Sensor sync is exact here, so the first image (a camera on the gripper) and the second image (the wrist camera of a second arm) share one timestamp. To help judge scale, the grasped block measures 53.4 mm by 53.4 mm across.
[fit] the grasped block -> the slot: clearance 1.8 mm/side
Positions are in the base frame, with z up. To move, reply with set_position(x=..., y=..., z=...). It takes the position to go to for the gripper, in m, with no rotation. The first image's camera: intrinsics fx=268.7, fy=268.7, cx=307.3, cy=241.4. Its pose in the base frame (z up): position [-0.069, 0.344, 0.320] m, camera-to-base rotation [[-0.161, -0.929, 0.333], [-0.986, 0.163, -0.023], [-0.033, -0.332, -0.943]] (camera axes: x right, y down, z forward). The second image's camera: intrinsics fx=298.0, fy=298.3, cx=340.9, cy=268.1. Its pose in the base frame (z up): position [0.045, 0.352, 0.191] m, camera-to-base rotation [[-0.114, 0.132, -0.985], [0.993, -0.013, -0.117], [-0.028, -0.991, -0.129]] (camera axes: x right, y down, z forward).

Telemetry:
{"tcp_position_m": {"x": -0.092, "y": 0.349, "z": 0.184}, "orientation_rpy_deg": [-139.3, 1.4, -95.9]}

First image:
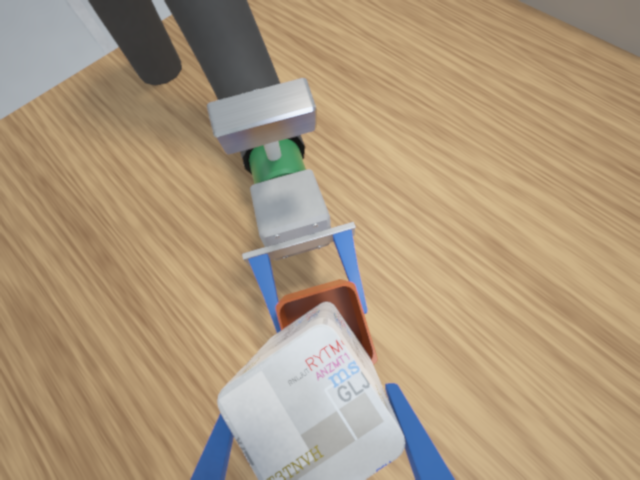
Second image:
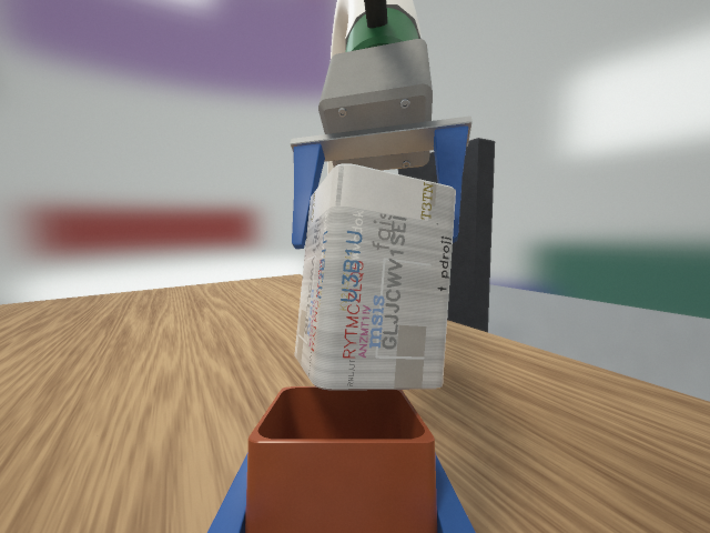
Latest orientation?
[-139.3, 1.4, -95.9]

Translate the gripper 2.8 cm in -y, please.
set_position(x=-0.092, y=0.321, z=0.184)
